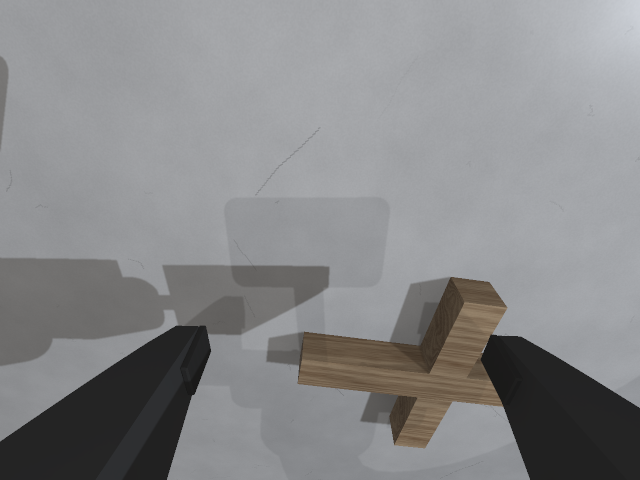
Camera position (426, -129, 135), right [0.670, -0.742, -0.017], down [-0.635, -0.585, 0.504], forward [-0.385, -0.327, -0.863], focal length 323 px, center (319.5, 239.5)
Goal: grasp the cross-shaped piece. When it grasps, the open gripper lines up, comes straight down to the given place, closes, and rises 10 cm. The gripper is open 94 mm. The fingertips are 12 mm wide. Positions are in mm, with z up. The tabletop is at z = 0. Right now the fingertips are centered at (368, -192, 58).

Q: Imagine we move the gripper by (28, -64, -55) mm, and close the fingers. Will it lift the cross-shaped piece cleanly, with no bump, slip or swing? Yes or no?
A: Yes

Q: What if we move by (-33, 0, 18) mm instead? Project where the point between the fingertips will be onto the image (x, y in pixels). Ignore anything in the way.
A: (280, 436)

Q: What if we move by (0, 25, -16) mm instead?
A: (295, 274)

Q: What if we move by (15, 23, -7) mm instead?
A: (327, 265)

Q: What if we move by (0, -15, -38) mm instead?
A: (365, 292)

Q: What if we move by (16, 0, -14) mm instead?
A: (374, 288)

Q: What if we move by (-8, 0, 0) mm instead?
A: (331, 353)

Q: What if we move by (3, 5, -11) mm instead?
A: (340, 307)
